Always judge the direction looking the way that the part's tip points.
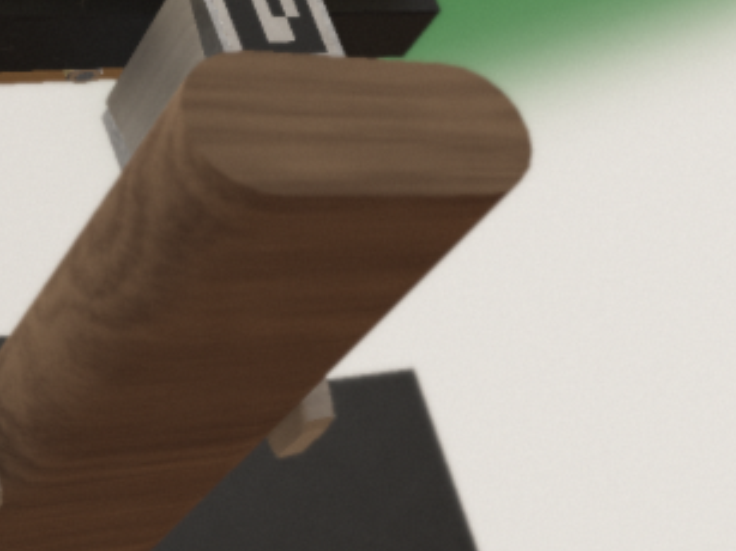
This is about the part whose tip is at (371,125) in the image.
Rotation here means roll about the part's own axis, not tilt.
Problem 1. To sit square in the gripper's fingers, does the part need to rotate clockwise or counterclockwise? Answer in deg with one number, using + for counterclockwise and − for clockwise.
-5.4

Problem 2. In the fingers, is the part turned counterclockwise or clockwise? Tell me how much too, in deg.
Counterclockwise, 5.4°
